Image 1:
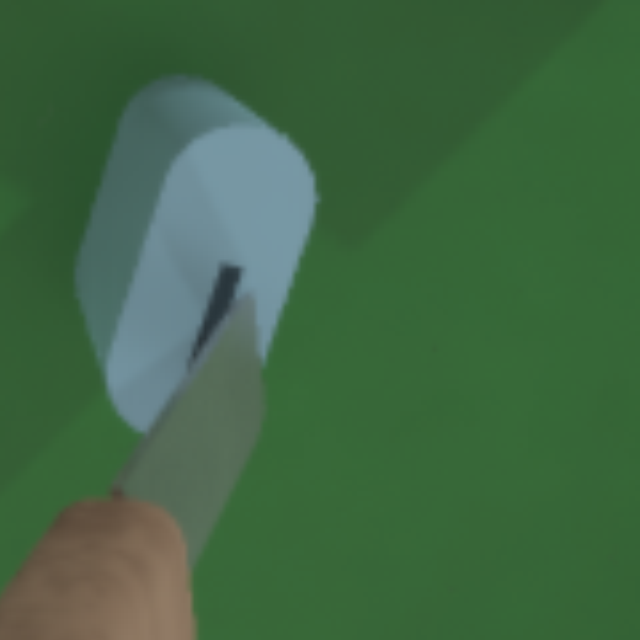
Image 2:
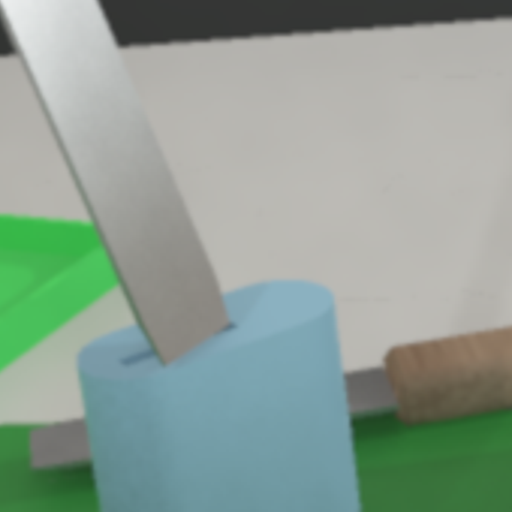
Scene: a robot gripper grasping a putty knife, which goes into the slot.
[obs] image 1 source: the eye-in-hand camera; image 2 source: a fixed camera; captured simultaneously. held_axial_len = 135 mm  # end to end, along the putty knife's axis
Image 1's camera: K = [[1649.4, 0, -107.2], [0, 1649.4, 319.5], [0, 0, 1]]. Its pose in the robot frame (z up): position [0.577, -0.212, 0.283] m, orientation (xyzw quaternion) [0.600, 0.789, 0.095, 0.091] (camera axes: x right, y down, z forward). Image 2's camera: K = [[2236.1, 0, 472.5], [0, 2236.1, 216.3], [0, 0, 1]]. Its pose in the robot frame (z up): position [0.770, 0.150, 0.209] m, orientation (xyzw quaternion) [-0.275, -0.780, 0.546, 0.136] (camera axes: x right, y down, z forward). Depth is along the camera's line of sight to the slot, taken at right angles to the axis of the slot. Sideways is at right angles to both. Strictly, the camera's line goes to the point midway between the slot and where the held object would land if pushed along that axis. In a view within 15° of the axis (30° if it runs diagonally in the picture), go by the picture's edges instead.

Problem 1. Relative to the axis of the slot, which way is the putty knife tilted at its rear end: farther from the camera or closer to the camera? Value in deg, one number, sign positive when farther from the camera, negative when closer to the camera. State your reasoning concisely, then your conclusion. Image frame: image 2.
If it were straight, the putty knife would be seen about 66° from end-on
It's seen about 80° from end-on
Its rear end leans 80 - 66 = 14° farther from the camera, so its leading end points closer to the camera
=> 14
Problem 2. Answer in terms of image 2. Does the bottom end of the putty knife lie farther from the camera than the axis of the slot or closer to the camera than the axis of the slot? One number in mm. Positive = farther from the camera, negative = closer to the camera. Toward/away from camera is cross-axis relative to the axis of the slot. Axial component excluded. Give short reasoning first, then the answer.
Image 2: leading end at (197, 345), slot at (178, 343)
Image 1: leading end at (257, 351), slot at (209, 335)
Let g be the gap along the axis, d the offset away from image 2's camera, and s the offset to the right in image 2
s ≈ 2.9 mm
In image 2 it looks -0.7 mm out along the axis: 0.91 g + 0.4 d = -0.7
In image 1 it looks 5.1 mm out along the axis: 0.31 g - 0.9 d - 0.3 s = 5.1
Solving: g = 1.9 mm, d = -6.0 mm
=> -6.0
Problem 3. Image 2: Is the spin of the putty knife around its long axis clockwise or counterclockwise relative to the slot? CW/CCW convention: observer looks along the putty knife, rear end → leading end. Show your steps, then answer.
Across its leading end, its midline runs from (165, 366) to (228, 324)
Matched to the slot, that would run from (152, 368) to (241, 322)
So it's rolled about 24° counterclockwise
=> counterclockwise
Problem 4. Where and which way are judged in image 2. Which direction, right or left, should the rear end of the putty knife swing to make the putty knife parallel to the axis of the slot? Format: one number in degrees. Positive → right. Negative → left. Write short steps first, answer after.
Leading end at (197, 345)
50 mm back along its center line: (72, 60)
If it were straight, that would be at (154, 51)
The difference has a component of 83.1 px left
At about 6.47 px/mm, that's 83.1 / 6.47 = 12.8 mm
Its rear end leans asin(12.8 / 50) = 15° that way, so its leading end points right
=> 15
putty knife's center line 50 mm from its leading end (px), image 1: (179, 485)
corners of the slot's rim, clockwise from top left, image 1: (222, 262), (243, 268), (196, 407), (175, 401)
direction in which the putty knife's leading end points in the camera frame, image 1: [0.37, -0.29, 0.88]
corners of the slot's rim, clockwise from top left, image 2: (117, 360), (229, 321), (238, 326), (126, 366)
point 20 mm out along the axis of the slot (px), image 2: (161, 231)
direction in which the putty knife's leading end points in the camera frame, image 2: [0.38, 0.91, 0.17]
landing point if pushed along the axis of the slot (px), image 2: (198, 355)
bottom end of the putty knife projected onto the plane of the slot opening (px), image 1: (254, 347)
